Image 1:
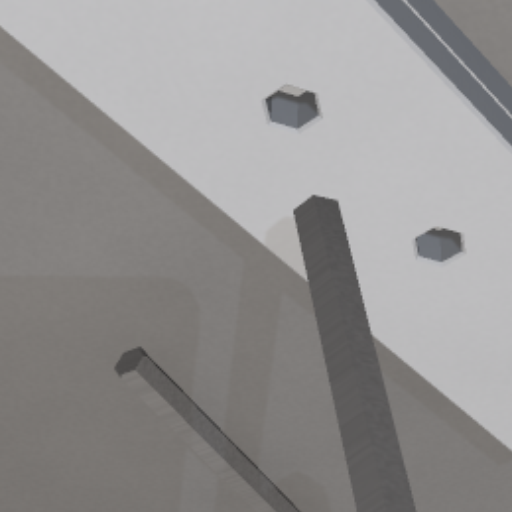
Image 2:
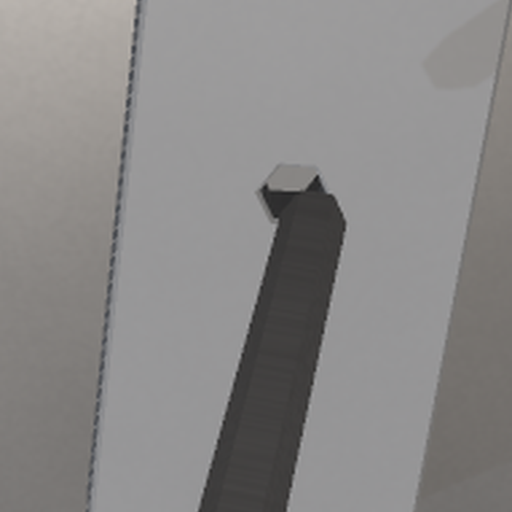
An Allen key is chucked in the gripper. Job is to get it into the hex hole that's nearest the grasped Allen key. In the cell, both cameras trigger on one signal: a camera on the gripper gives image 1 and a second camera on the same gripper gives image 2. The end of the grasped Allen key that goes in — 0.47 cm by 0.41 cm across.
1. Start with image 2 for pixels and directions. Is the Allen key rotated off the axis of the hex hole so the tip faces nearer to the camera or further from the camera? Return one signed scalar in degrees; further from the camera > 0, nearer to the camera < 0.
3

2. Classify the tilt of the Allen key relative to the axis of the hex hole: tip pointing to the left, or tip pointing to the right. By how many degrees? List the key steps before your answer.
Tip at (314, 215)
30 mm back along its center line: (255, 457)
If it were straight, that would be at (355, 467)
The difference has a component of 96.8 px to the left
At about 17.61 px/mm, that's 96.8 / 17.61 = 5.5 mm
Its back end leans asin(5.5 / 30) = 11° that way, so its tip points to the right
So: Right, 11°

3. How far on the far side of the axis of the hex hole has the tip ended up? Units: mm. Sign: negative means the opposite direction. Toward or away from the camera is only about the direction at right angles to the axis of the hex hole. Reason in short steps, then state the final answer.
Image 2: tip at (314, 215), hex hole at (294, 195)
Image 1: tip at (317, 213), hex hole at (292, 109)
Let g be the gap along the axis, d the offset away from image 2's camera, and s the offset to the right in image 2
s ≈ 1.2 mm
In image 2 it looks 1.6 mm out along the axis: 0.47 g + 0.88 d - 0.01 s = 1.6
In image 1 it looks 9.0 mm out along the axis: 0.64 g - 0.42 d + 0.64 s = 9.0
Solving: g = 10.4 mm, d = -3.7 mm
So: -3.7
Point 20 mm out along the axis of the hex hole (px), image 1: (288, 266)
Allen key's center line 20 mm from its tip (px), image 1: (352, 363)
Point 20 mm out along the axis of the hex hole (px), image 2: (314, 334)
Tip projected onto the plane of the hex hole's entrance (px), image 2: (303, 149)
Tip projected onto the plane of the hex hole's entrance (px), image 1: (317, 136)
